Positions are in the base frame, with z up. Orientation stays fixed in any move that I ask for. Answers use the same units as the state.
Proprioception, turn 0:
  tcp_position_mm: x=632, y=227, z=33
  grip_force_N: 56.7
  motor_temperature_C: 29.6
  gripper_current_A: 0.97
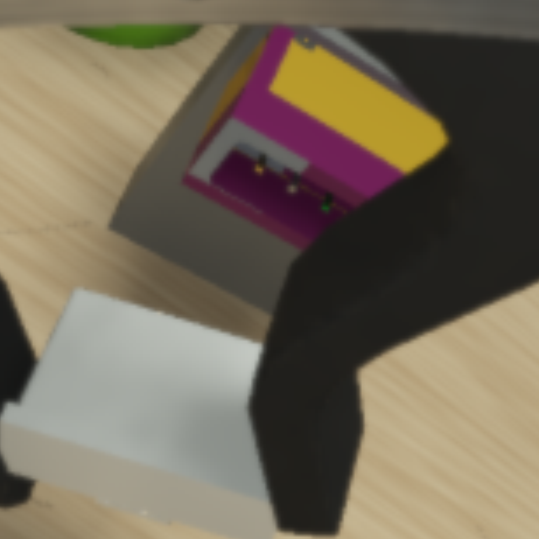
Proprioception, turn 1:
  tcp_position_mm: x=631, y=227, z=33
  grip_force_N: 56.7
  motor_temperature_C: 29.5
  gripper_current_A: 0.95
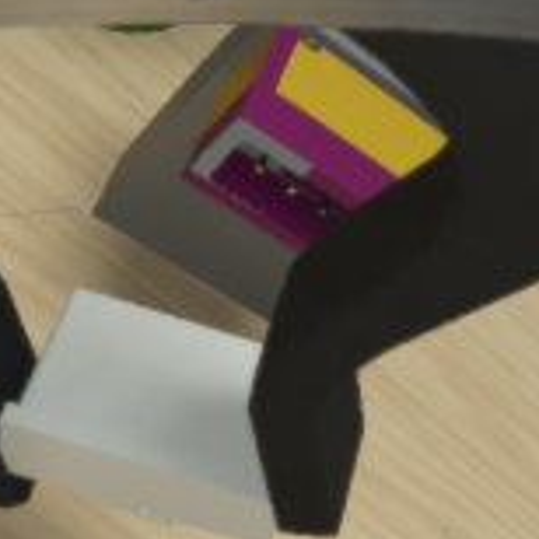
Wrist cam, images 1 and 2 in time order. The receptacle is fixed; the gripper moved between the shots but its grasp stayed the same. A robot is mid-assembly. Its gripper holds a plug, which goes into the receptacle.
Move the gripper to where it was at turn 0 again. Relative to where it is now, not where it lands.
x=1, y=0, z=0
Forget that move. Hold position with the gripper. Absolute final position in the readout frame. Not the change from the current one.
x=631, y=227, z=33
